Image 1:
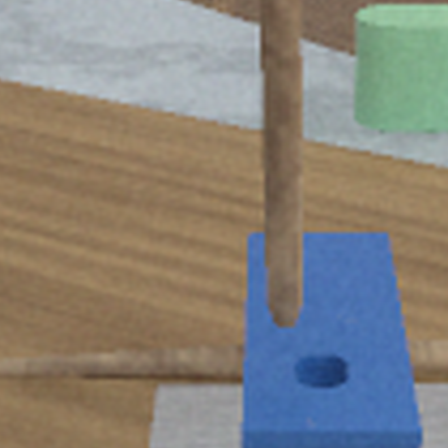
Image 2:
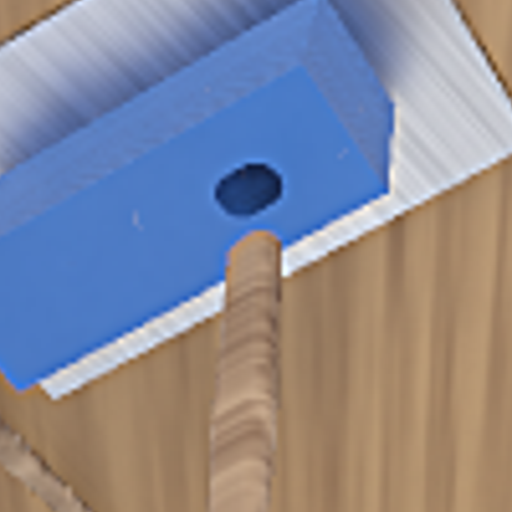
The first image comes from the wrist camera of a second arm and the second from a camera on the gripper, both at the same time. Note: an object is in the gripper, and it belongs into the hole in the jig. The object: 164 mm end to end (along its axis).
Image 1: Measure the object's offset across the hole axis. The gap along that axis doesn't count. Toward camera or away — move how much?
2 mm toward the camera.
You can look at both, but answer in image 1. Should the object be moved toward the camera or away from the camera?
toward the camera
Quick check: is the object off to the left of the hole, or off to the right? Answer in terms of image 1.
It's off to the left.
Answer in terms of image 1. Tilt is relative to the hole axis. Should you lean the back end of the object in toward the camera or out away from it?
away
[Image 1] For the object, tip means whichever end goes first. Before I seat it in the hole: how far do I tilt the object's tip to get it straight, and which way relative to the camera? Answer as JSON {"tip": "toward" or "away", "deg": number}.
{"tip": "toward", "deg": 5.2}
